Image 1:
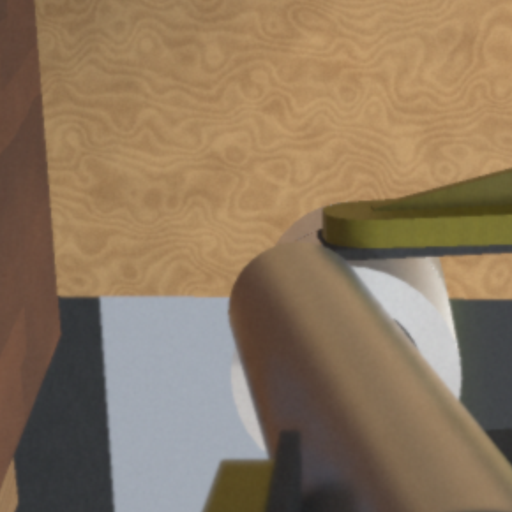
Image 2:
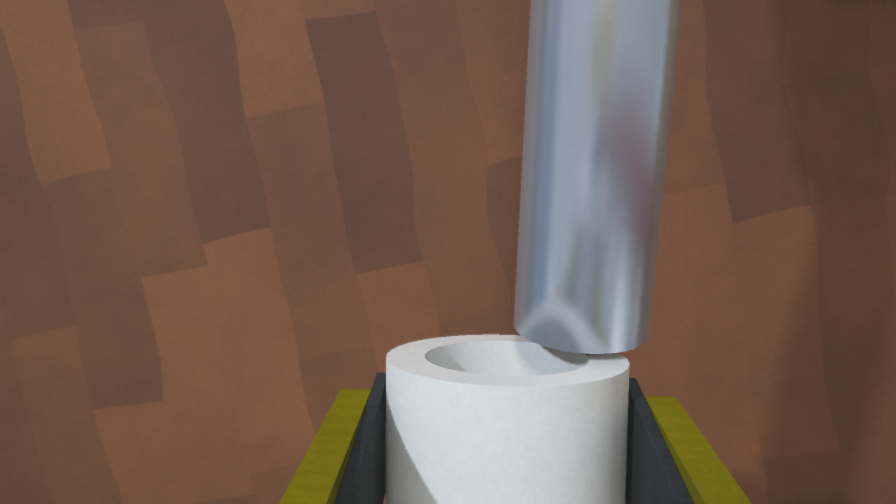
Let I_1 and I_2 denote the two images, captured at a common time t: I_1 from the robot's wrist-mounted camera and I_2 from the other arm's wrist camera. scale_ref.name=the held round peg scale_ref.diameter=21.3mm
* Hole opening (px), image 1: (345,377)
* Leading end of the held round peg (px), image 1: (297,309)
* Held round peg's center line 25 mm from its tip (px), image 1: (320,353)
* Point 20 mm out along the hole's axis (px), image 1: (341,421)
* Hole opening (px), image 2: (506,356)
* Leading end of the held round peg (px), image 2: (580,327)
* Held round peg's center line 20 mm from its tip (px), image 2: (589,205)
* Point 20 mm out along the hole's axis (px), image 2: (508,224)
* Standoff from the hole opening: 3.4 mm
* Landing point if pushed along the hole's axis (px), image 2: (579,348)
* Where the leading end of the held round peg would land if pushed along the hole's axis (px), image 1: (298,304)
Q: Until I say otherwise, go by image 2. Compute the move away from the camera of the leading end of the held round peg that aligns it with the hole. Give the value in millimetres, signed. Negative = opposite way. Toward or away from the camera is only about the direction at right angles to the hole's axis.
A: -8.2
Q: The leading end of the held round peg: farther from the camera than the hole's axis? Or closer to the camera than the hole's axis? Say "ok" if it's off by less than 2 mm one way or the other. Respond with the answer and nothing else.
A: Farther
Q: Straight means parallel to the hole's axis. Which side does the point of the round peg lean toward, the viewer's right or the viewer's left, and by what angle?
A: The viewer's left, 2°
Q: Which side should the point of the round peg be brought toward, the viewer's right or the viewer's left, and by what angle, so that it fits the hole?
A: The viewer's right, 2°
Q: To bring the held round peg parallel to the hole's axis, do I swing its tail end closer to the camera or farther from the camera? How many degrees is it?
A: 11 degrees farther
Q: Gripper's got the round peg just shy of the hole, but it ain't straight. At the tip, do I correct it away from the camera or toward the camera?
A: Toward
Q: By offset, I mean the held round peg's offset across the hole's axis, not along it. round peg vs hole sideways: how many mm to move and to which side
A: 11.3 mm, left
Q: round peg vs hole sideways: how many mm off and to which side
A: 11.3 mm, right
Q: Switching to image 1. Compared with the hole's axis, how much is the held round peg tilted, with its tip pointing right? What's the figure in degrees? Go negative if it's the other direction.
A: -10
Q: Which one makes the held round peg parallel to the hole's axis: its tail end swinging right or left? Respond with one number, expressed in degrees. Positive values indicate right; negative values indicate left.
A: -10
